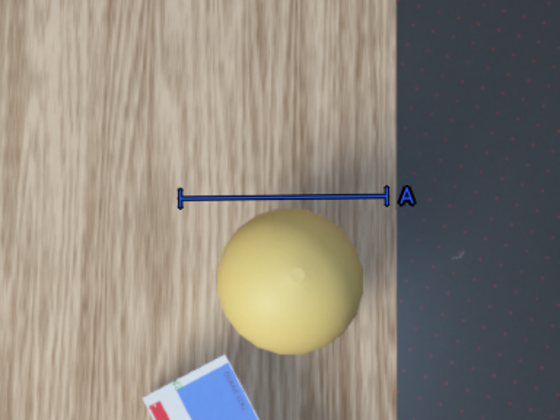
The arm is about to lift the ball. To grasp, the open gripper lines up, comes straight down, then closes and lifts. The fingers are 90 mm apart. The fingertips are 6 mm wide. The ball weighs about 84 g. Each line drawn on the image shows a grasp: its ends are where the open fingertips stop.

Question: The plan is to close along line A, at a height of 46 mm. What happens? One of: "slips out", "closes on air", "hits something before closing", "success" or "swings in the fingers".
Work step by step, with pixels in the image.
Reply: Open fingertips: (180, 198) and (386, 196)
Way in: clear.
Between the pads: nothing. They close 4 mm to the side of it.
Answer: closes on air
